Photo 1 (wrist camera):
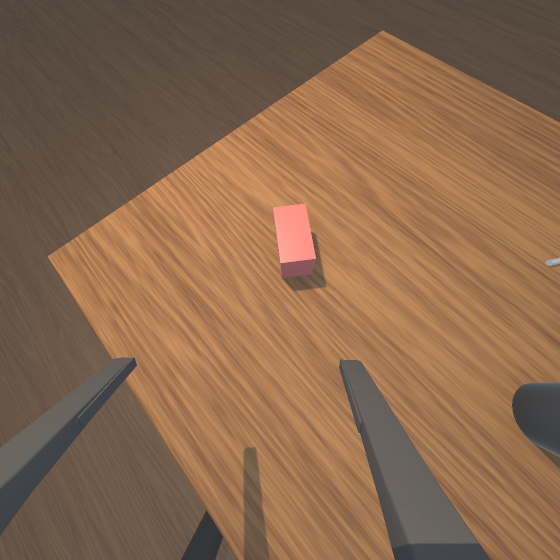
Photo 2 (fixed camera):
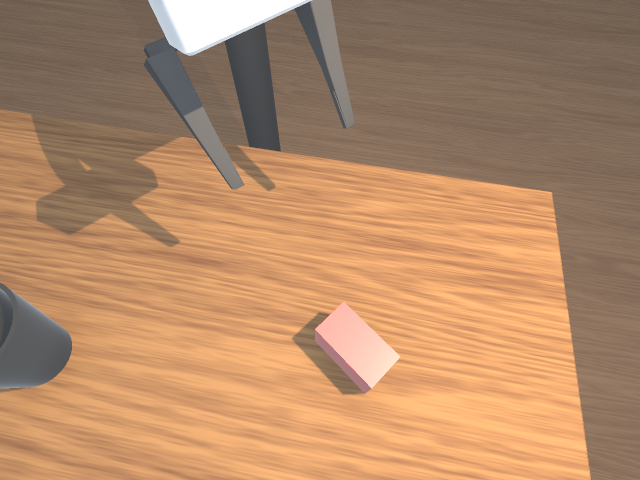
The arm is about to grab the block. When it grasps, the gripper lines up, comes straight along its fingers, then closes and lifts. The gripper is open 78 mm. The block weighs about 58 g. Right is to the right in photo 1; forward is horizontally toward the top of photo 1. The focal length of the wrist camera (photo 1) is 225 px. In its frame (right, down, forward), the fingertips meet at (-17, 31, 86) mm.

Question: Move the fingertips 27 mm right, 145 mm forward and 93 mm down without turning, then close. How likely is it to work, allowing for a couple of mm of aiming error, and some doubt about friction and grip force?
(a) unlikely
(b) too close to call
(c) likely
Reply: a
